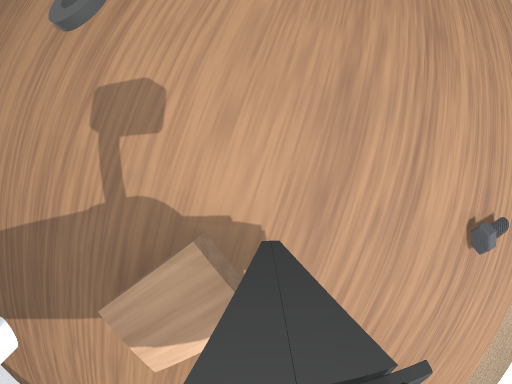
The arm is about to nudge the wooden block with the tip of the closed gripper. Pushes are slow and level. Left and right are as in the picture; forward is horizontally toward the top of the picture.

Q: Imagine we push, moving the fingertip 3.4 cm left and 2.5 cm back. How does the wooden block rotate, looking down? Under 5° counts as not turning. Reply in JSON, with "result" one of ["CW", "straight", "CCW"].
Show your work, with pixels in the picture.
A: The push goes from [270, 243] to [210, 285].
In the picture, it goes mostly left.
The center of mass is at [175, 308].
The push's line passes through the center of mass.
Pushing left, through the center of mass, slides it with almost no turn.
Answer: {"result": "straight"}
